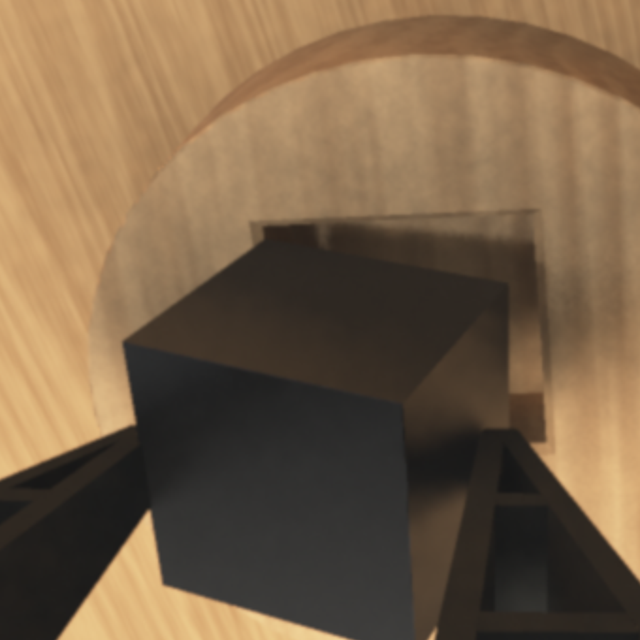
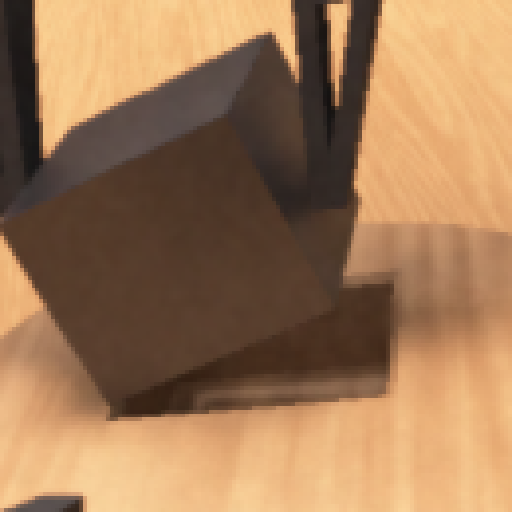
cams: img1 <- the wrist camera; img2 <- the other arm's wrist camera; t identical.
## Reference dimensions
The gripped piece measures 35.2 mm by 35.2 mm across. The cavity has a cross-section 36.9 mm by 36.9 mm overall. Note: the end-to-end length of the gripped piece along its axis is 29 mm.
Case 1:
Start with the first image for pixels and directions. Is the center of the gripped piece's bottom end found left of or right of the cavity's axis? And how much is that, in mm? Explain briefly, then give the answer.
Leading end at [389, 376], cavity at [409, 343]
Gap along the axis ≈ 7.3 mm
Pushed straight in, it lands at [396, 349]
Its miss has a component of 11.7 px left
Scale that way ≈ 7.13 px/mm
Offset = 11.7 / 7.13 = 1.6 mm
Answer: Left, 1.6 mm
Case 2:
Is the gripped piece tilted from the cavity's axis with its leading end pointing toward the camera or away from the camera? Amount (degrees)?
Toward, 6°
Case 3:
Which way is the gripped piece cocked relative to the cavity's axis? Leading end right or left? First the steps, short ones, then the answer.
Leading end at [389, 376]
20 mm back along its center line: [312, 458]
If it were straight, that would be at [367, 462]
The difference has a component of 55.2 px left
At about 8.39 px/mm, that's 55.2 / 8.39 = 6.6 mm
Its back end leans asin(6.6 / 20) = 19° that way, so its leading end points right
Answer: Right
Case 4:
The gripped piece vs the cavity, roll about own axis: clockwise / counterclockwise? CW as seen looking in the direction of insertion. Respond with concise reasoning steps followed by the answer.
Across its leading end, its midline runs from [276, 351] to [509, 401]
Matched to the cavity, that would run from [277, 358] to [509, 394]
So it's rolled about 3° clockwise
Answer: Clockwise
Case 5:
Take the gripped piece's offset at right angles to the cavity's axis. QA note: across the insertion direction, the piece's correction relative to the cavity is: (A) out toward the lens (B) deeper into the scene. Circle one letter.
A
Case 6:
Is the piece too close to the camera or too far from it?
Too far
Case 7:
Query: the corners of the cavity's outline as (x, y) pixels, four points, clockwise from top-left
[259, 229], [533, 217], [546, 447], [296, 457]
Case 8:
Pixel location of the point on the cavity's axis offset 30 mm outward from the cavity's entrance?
[380, 469]
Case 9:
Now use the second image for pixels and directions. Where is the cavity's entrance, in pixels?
[262, 340]
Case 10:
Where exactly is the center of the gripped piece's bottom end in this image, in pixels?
[240, 298]
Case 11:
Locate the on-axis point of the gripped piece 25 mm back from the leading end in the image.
[153, 147]
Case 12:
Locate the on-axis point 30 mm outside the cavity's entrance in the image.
[230, 143]
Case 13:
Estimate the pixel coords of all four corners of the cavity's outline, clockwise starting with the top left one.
[159, 296], [392, 274], [386, 391], [116, 415]
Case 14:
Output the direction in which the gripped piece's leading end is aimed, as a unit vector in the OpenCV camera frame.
[0.39, 0.82, 0.42]
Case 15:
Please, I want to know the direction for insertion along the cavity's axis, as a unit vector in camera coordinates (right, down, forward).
[0.05, 0.91, 0.42]
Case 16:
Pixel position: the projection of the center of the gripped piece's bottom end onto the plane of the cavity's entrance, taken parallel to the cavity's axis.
[248, 344]
